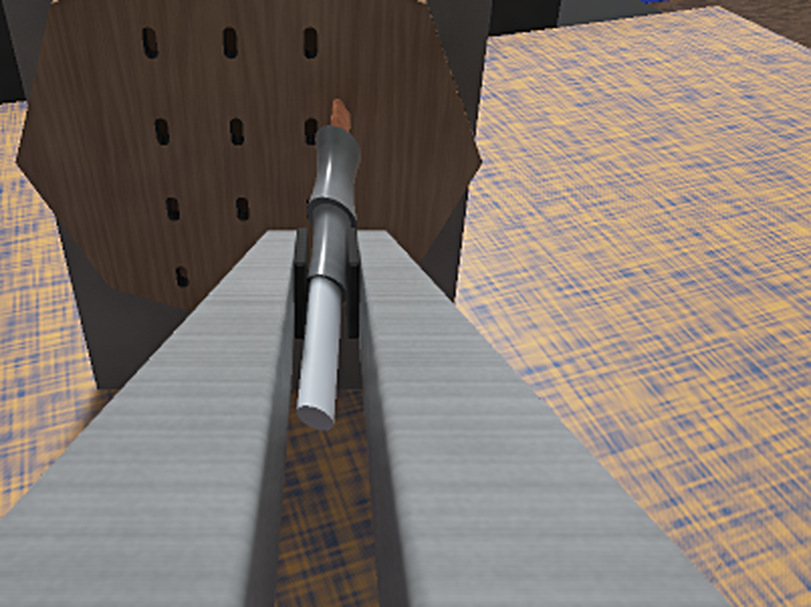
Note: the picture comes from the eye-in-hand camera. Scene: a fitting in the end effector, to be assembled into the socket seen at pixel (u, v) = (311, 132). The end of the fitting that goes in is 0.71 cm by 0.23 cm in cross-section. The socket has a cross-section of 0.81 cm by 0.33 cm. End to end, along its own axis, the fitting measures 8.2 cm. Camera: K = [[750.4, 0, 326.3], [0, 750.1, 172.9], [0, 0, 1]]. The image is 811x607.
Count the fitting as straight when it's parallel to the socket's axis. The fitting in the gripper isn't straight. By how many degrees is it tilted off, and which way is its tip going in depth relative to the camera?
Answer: 12°, tip toward the camera
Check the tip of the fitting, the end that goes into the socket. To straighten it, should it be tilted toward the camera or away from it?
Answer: Away from it
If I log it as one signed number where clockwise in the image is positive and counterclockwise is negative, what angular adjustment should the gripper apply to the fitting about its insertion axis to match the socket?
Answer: 26°
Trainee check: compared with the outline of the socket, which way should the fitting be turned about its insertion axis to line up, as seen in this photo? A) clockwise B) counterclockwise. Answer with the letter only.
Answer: A
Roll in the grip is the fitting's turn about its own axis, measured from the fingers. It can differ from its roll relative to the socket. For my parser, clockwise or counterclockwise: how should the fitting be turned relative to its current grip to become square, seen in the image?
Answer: clockwise
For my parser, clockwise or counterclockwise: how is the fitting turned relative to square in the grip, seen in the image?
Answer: counterclockwise
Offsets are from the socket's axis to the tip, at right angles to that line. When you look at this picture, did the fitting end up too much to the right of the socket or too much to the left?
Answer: right
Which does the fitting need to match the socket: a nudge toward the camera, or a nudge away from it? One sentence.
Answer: It needs a nudge away from the camera.
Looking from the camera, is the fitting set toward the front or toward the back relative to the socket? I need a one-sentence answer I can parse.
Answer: It is set toward the front.
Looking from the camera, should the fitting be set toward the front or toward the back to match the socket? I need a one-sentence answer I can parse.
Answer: It should be set toward the back.
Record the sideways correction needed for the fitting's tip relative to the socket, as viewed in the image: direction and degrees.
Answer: Left, 4°
